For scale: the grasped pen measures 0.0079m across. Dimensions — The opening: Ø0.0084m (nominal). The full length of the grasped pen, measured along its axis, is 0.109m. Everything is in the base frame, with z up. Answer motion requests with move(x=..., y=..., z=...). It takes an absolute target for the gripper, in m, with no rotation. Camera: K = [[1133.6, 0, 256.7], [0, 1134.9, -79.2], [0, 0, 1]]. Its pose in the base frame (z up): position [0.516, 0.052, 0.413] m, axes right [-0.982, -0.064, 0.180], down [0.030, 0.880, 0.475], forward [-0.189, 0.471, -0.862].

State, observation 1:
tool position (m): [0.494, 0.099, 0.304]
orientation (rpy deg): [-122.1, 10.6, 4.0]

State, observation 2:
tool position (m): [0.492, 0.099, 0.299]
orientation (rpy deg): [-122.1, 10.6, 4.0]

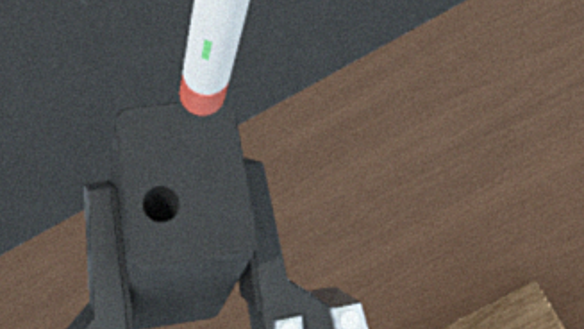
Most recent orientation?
[-122.1, 10.6, 4.0]
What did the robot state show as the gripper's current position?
[0.492, 0.099, 0.299]
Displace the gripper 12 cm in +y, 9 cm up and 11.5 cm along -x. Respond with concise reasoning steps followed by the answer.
Now at [0.492, 0.099, 0.299]
Move by [-0.115, 0.120, 0.090]
x: 0.492 - 0.115 = 0.377
y: 0.099 + 0.120 = 0.219
z: 0.299 + 0.090 = 0.389
Answer: move(x=0.377, y=0.219, z=0.389)
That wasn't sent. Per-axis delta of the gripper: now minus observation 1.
[-0.002, 0.000, -0.005]
